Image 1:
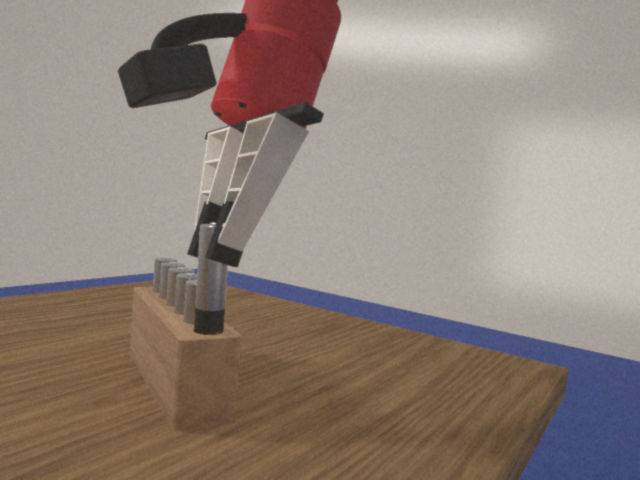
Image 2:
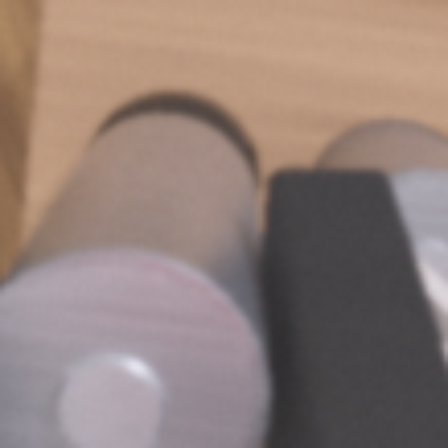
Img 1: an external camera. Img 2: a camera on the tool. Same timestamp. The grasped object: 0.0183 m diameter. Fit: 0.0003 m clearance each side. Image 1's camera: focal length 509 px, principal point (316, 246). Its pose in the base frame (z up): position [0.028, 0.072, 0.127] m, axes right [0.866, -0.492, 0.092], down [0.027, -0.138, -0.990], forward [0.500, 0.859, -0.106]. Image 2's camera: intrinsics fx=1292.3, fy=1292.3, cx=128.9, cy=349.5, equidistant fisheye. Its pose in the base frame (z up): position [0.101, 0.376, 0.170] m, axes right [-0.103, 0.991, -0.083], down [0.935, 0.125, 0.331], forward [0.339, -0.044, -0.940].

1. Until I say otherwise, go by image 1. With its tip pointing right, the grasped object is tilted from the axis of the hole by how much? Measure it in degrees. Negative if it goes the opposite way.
0.5
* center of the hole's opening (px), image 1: (208, 330)
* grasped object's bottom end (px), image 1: (208, 328)
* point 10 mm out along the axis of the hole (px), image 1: (209, 315)
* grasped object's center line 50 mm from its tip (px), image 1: (213, 249)
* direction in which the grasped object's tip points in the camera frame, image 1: [-0.08, 0.99, 0.11]
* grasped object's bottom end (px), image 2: (169, 179)
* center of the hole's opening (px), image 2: (172, 176)
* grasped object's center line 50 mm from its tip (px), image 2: (132, 323)
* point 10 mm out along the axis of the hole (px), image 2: (167, 197)
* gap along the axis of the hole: 1.3 mm
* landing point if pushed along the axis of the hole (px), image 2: (170, 177)
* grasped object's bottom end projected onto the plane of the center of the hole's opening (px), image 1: (208, 330)
